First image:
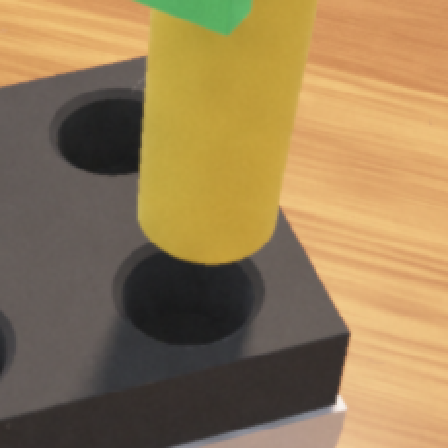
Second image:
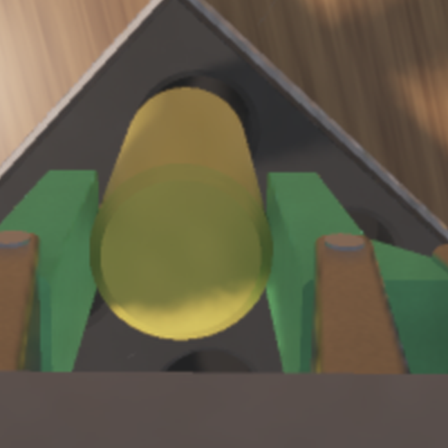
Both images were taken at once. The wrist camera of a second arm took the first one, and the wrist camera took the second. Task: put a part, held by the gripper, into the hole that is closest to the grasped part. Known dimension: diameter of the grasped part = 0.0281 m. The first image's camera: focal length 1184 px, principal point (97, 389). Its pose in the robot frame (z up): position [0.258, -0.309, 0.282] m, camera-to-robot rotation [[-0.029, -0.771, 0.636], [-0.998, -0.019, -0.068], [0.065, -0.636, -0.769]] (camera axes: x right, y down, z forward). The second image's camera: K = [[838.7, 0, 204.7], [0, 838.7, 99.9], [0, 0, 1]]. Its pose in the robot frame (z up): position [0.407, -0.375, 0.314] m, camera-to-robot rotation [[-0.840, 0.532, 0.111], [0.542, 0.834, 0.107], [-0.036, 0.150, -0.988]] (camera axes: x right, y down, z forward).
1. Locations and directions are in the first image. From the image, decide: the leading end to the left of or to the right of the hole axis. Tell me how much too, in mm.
Right, 3.2 mm
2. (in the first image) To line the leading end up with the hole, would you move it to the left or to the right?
Left
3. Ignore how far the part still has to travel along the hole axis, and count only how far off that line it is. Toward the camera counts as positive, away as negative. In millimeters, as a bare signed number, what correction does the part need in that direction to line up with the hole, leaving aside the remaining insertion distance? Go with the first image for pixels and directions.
2.1
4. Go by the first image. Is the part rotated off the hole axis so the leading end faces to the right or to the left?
Left
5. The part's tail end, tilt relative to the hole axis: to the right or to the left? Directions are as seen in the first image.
Right
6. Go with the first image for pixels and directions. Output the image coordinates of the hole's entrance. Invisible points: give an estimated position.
(188, 288)
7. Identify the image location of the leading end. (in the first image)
(205, 221)
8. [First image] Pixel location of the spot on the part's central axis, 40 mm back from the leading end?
(226, 58)
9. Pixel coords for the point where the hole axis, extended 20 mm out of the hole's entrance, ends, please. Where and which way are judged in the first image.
(190, 221)
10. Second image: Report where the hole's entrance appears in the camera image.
(197, 132)
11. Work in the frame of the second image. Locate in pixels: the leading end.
(186, 144)
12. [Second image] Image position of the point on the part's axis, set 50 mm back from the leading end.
(183, 206)
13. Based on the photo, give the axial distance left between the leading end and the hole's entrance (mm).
18.3 mm
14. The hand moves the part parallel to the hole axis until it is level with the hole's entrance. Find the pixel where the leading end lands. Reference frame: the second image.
(184, 125)
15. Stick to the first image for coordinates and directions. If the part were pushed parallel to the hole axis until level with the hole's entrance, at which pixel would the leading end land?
(202, 282)
